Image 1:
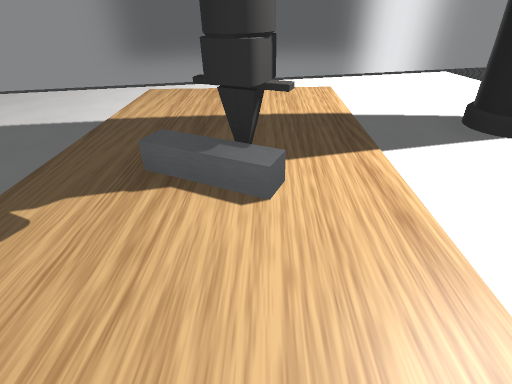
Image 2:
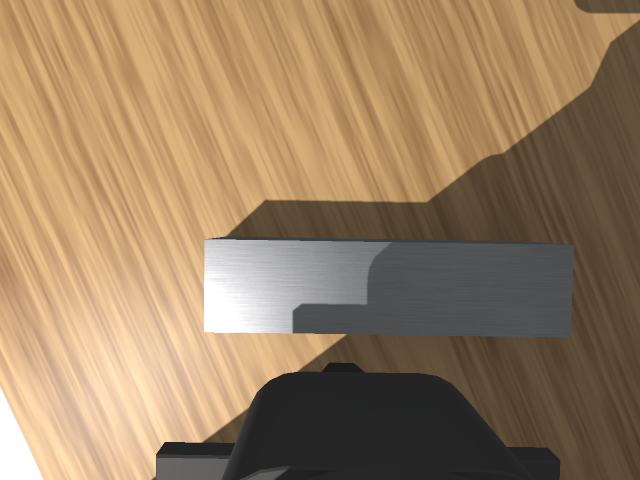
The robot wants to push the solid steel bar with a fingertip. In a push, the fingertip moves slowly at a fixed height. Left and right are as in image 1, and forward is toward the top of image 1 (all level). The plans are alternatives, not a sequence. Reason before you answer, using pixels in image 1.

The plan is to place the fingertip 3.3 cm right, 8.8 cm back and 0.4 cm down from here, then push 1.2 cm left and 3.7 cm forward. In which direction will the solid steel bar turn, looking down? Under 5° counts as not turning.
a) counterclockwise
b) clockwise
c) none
Center of mass: (210, 160)
Path: (284, 202) to (266, 178)
Looking along the push, its line passes 4.1 cm right of the center of mass.
Pushing on the right turns it counterclockwise.
Answer: a

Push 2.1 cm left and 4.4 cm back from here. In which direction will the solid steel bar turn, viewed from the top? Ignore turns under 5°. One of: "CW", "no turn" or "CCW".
Center of mass: (210, 160)
Path: (244, 150) to (218, 171)
Looking along the push, its line passes 1.5 cm left of the center of mass.
Pushing on the left turns it clockwise.
Answer: CW
